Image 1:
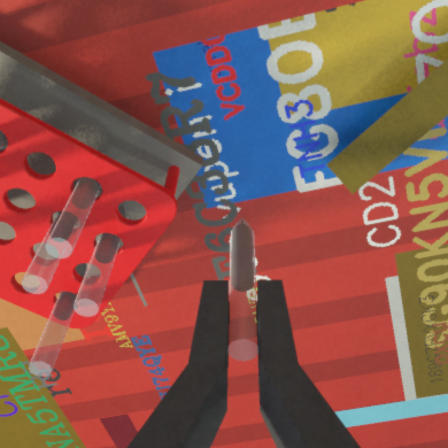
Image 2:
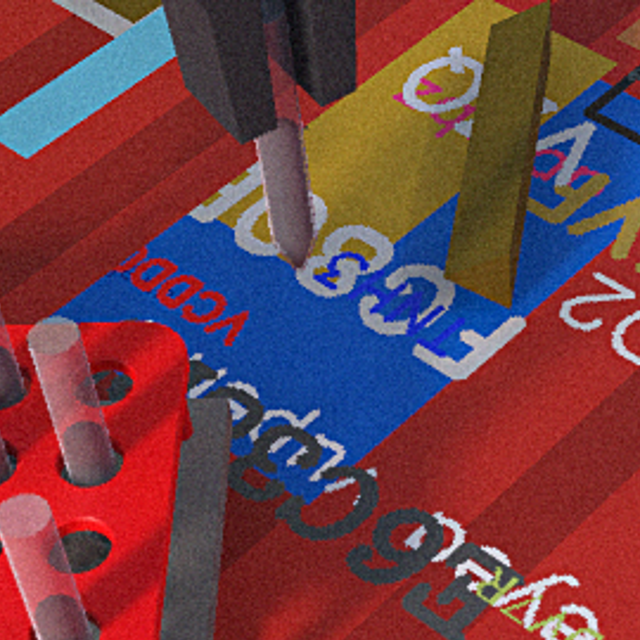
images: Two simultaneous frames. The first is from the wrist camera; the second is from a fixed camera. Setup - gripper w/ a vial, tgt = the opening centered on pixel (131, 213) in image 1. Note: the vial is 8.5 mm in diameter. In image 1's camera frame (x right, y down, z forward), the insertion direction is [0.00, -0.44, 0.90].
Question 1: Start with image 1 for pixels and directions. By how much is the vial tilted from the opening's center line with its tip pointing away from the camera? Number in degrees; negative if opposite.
1

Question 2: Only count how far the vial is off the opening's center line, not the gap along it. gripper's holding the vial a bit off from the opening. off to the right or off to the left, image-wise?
to the right

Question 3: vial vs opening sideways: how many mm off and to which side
42.2 mm, right
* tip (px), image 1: (242, 220)
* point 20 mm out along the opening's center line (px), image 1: (119, 249)
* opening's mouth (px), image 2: (101, 381)
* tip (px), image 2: (299, 267)
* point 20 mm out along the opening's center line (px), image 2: (80, 303)
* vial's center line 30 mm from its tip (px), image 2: (279, 141)
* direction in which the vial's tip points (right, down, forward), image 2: [0.05, 0.62, 0.79]
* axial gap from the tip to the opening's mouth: 4.0 mm
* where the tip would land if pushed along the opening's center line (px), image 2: (301, 283)
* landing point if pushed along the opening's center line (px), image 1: (242, 213)
